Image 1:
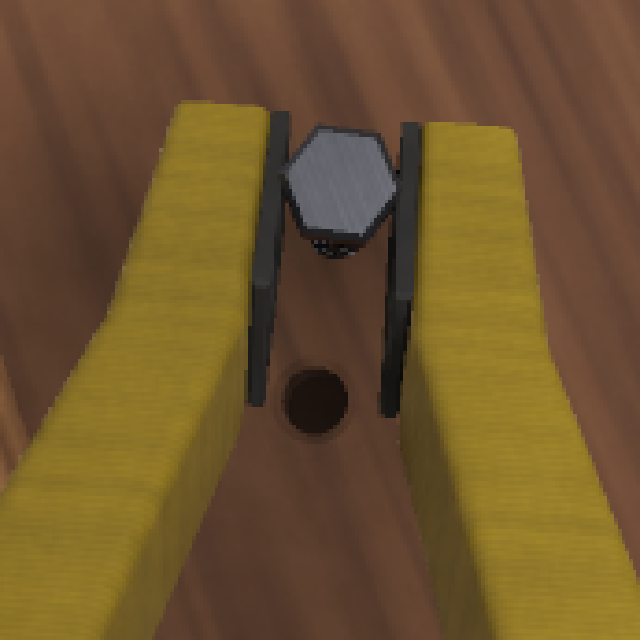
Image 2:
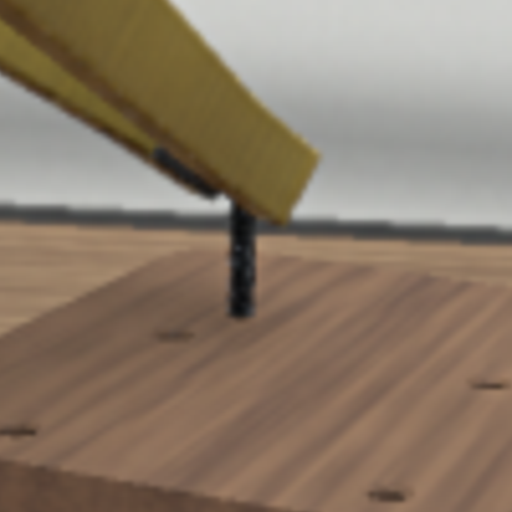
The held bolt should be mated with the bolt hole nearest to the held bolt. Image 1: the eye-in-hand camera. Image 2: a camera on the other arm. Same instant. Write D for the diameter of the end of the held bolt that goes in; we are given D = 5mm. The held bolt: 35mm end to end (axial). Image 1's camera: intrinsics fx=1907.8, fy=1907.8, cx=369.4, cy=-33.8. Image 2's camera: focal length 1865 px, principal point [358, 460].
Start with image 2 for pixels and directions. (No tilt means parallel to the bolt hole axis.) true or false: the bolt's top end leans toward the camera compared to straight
true

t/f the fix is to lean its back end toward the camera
false

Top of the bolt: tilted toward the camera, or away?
Toward

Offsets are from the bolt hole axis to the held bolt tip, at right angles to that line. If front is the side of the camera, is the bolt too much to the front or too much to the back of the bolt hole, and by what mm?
Too much to the back, 9.0 mm.

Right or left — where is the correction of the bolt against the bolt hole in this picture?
Left

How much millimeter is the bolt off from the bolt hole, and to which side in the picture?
11.2 mm to the right

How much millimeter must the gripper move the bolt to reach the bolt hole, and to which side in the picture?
11.2 mm to the left
